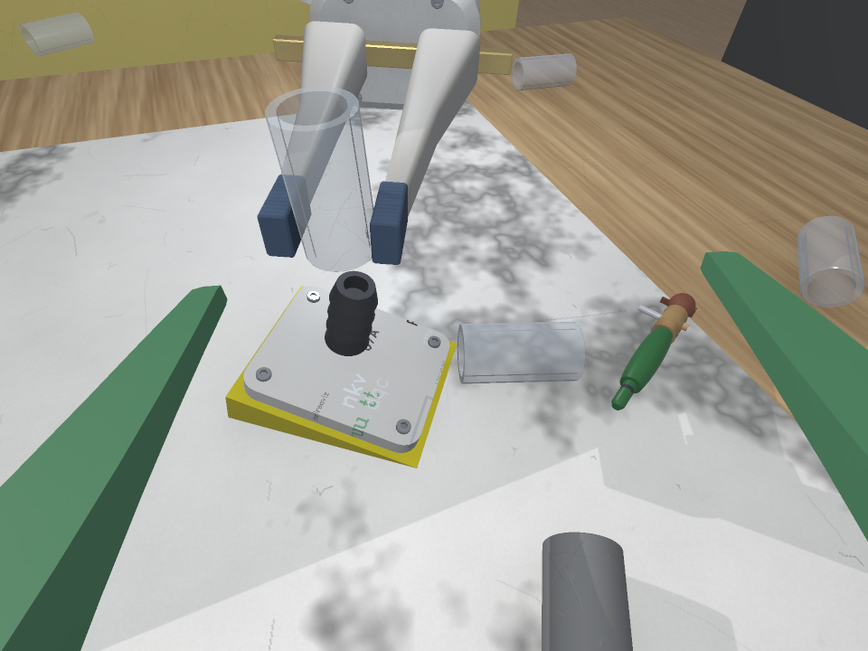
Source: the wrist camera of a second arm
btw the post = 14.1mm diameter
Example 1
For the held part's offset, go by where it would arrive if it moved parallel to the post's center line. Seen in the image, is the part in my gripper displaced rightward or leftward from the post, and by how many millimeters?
Leftward, 5.1 mm

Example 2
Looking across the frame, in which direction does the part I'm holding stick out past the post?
To the left.

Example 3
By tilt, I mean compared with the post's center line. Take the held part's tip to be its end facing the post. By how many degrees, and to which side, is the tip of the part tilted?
15° to the right

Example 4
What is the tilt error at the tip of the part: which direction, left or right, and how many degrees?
Right, 15°

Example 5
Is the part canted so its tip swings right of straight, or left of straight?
Right
